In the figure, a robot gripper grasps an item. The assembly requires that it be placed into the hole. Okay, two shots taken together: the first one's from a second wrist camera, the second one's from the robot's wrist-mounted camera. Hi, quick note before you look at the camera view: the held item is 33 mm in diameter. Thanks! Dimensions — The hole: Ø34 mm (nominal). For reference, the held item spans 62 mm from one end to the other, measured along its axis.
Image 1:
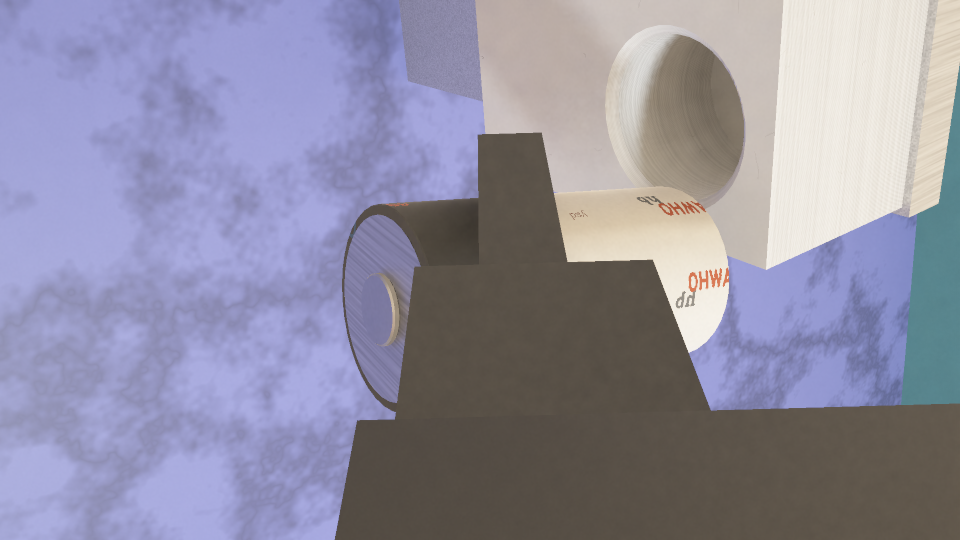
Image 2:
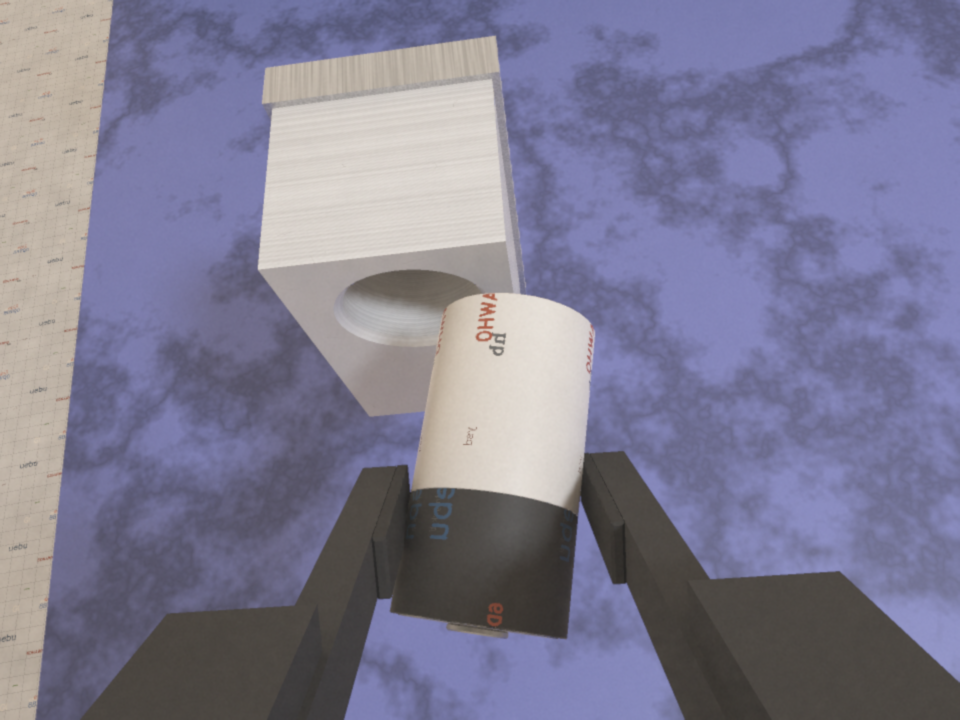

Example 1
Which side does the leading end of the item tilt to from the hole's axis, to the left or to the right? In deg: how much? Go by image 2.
11° right

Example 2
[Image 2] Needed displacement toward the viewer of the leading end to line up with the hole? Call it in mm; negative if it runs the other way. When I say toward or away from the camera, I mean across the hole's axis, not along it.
-14.5

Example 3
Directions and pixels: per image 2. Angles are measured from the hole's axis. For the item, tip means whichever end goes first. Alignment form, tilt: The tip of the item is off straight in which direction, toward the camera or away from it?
The tip is off straight by 4° toward the camera.

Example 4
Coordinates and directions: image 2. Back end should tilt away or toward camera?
toward
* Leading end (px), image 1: [664, 271]
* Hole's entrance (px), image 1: [669, 121]
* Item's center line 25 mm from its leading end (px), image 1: [563, 284]
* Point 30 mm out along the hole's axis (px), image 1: [554, 156]
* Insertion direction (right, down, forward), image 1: [0.81, -0.29, 0.50]
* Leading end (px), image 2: [517, 327]
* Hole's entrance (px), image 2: [413, 312]
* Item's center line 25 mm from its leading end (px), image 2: [502, 439]
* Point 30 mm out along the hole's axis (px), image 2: [415, 429]
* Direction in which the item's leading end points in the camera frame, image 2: [0.14, -0.92, 0.36]
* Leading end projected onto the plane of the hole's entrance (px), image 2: [513, 275]
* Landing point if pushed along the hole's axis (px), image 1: [710, 251]

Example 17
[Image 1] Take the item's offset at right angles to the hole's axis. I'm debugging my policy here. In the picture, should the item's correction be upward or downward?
Upward

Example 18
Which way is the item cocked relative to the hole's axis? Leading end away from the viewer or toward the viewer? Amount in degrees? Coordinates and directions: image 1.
3° away

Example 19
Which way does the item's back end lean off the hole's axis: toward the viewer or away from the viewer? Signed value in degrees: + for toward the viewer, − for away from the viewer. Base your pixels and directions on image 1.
3
